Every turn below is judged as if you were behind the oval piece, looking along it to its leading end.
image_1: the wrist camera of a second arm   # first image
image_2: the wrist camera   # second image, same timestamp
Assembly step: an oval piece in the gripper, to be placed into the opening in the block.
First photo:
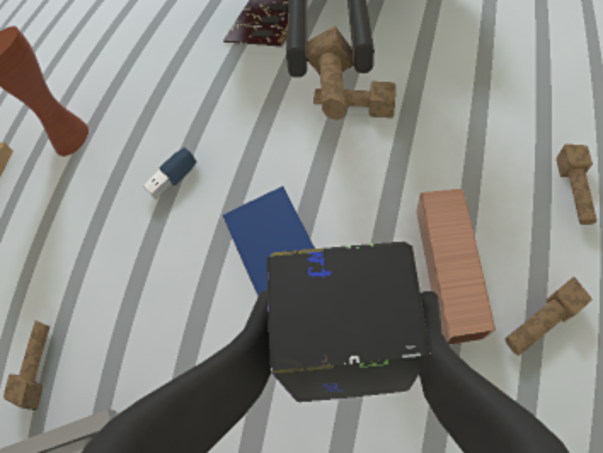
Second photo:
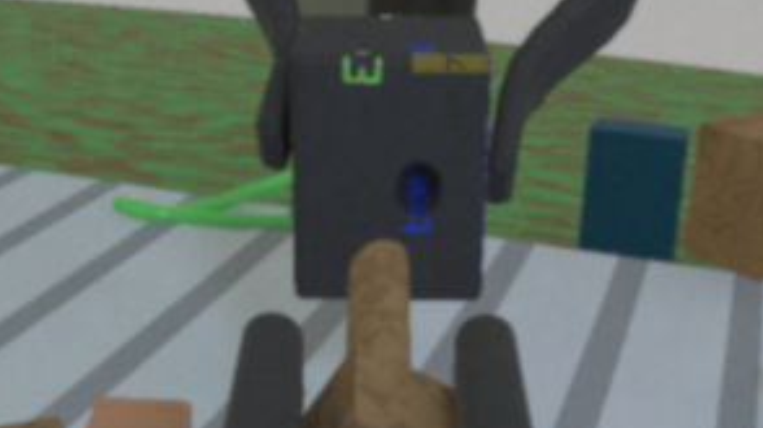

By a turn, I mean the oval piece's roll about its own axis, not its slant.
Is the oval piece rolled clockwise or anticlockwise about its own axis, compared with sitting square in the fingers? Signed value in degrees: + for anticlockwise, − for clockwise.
-30.6
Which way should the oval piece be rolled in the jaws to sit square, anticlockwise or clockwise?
anticlockwise
